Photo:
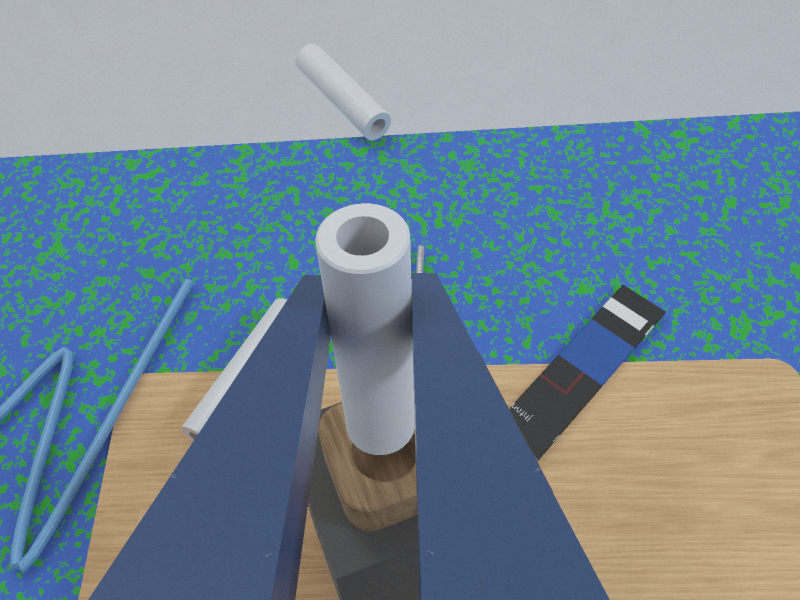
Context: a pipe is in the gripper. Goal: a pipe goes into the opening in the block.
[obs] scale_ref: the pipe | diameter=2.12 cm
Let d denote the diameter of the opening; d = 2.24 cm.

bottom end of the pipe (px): (380, 423)
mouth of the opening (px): (384, 448)
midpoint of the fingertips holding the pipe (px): (371, 296)
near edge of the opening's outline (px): (387, 480)
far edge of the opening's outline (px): (382, 417)
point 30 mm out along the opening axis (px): (381, 406)
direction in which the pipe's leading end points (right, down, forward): [0.03, 0.61, 0.79]
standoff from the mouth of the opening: 19.6 mm
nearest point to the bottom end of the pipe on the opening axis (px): (382, 421)
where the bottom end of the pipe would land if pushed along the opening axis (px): (382, 450)
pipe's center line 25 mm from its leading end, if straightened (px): (377, 385)

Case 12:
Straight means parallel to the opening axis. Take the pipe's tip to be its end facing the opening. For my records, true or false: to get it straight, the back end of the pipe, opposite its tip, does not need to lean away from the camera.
True

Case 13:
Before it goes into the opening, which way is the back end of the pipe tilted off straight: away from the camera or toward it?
The back end is tilted 3° away from the camera.

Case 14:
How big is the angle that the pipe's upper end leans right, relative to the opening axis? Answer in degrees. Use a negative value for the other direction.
0

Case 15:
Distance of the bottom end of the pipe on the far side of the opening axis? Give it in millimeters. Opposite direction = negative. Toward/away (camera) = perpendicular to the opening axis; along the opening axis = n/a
-0.6
